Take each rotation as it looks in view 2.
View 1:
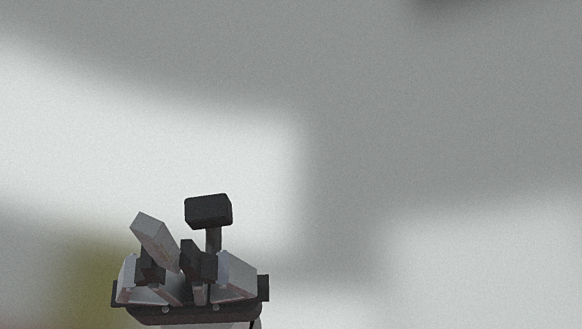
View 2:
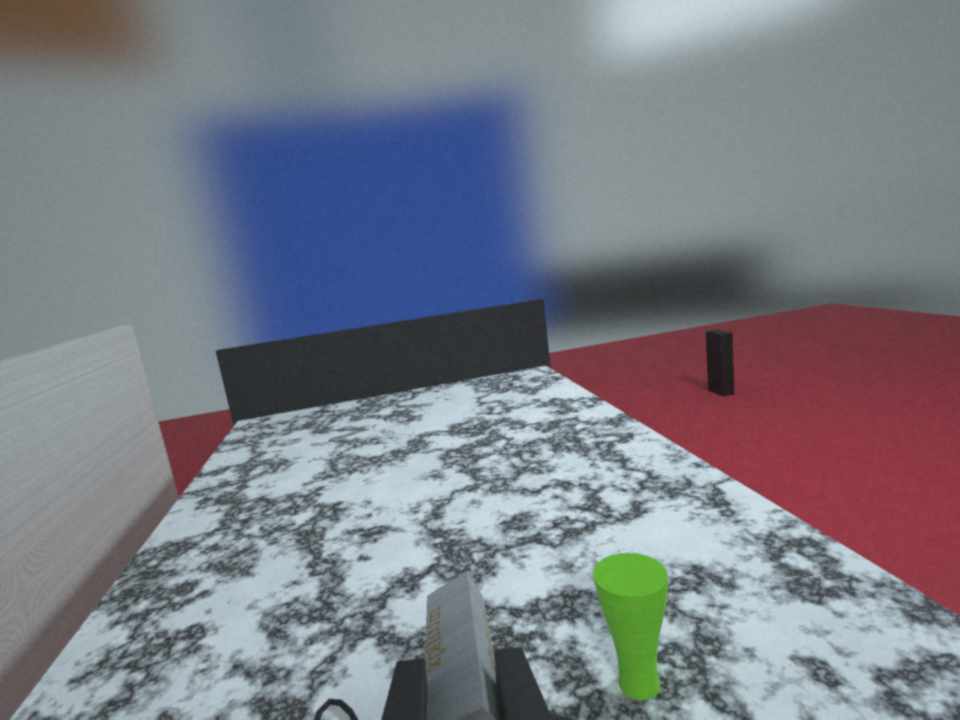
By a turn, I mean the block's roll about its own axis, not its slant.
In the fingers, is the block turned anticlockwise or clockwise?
Anticlockwise

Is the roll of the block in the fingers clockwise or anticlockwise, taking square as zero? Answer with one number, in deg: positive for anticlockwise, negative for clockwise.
+27
